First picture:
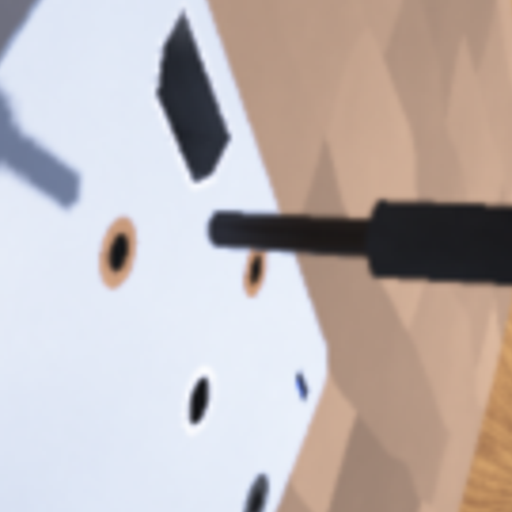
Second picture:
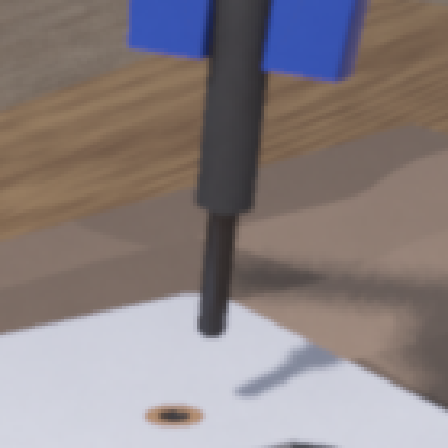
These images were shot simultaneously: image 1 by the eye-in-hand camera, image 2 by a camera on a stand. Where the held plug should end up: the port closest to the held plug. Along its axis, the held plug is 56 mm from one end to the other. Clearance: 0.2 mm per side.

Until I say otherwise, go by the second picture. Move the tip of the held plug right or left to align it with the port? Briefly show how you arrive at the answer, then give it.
Tip at [210, 334], port at [174, 416]
Gap along the axis ≈ 11.5 mm
Pushed straight in, it lands at [210, 415]
Its miss has a component of 36.0 px right
Scale that way ≈ 7.45 px/mm
Offset = 36.0 / 7.45 = 4.8 mm
Answer: left
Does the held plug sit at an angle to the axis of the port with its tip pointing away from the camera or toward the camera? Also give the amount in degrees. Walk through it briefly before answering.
Tip at [210, 334]
30 mm back along its center line: [233, 114]
If it were straight, that would be at [211, 111]
The difference has a component of 1.4 px toward the camera
At about 2.27 px/mm, that's 1.4 / 2.27 = 0.6 mm
Its rear end leans asin(0.6 / 30) = 1° that way, so its tip points away from the camera
Answer: away, 1 degree
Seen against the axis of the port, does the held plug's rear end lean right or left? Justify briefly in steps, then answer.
Tip at [210, 334]
30 mm back along its center line: [233, 114]
If it were straight, that would be at [211, 111]
The difference has a component of 22.4 px right
At about 7.86 px/mm, that's 22.4 / 7.86 = 2.8 mm
Its rear end leans asin(2.8 / 30) = 5° that way, so its tip points left
Answer: right
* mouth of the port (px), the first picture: [118, 252]
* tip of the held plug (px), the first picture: [212, 228]
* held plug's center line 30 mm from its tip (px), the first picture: [498, 244]
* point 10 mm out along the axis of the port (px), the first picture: [199, 268]
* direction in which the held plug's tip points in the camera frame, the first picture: [-0.91, 0.00, 0.42]
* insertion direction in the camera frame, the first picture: [-0.90, -0.10, 0.41]
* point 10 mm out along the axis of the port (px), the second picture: [174, 345]
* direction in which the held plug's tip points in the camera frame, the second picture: [-0.11, 0.86, 0.50]
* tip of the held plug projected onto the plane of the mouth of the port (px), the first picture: [116, 211]
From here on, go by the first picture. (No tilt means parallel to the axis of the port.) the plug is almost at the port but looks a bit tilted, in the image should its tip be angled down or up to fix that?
its tip should be angled up.
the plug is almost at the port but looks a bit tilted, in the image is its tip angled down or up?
its tip is angled down.
